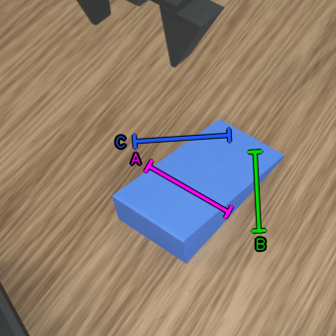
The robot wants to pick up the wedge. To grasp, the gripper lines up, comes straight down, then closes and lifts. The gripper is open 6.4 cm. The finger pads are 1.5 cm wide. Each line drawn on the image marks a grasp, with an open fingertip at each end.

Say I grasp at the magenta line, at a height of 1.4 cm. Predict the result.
It's held firmly, and lifts cleanly.
